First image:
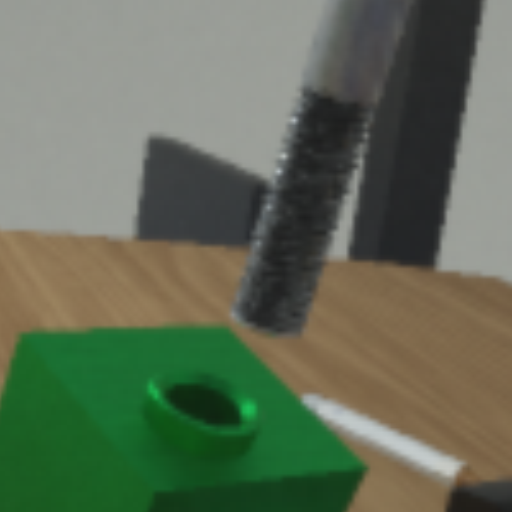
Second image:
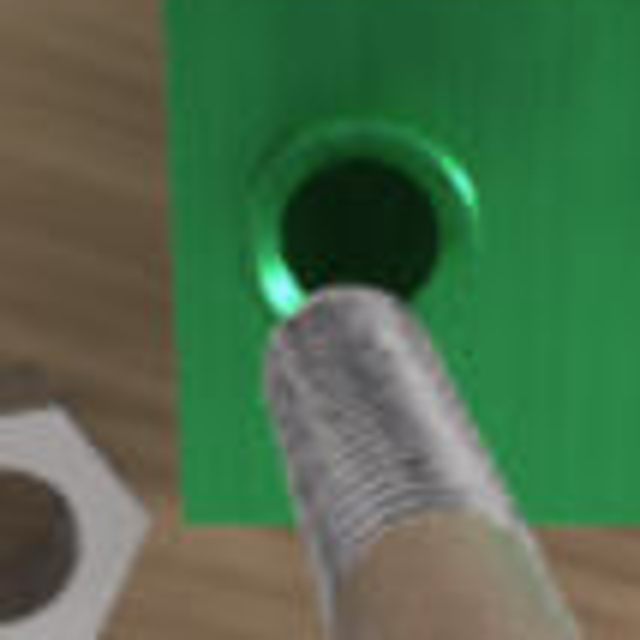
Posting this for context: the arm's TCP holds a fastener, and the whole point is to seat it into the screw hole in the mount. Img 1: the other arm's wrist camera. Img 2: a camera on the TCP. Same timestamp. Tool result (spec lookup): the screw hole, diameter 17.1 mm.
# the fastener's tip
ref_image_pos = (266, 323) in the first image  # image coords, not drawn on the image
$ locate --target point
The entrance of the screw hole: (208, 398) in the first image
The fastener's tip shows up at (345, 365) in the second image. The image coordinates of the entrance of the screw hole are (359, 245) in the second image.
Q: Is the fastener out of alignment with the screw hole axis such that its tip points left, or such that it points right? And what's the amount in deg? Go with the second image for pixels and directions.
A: Left, 8 degrees
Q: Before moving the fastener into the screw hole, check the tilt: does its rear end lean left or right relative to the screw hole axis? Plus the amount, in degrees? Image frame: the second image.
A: Right, 8 degrees
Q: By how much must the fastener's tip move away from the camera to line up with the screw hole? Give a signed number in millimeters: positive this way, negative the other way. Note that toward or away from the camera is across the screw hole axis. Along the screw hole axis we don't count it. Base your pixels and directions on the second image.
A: -5.8
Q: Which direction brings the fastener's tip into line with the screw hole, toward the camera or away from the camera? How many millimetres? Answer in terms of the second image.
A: Toward, 5.8 mm
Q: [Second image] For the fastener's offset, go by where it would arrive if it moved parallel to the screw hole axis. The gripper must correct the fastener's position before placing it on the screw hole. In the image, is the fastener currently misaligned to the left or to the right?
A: To the left
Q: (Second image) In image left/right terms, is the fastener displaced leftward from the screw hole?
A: Yes
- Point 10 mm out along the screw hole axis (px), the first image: (224, 358)
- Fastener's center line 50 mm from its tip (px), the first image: (339, 91)
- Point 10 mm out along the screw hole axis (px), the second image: (360, 274)
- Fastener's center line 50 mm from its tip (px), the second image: (441, 612)
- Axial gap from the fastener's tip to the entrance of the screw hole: 19.4 mm
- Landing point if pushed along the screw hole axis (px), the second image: (345, 301)
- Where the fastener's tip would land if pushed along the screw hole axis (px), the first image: (233, 401)
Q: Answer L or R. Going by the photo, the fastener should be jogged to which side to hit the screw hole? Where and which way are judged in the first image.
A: L
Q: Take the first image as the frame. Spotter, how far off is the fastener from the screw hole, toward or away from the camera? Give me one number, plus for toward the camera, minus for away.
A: -3.2 mm
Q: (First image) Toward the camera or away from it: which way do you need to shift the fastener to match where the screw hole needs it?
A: Toward
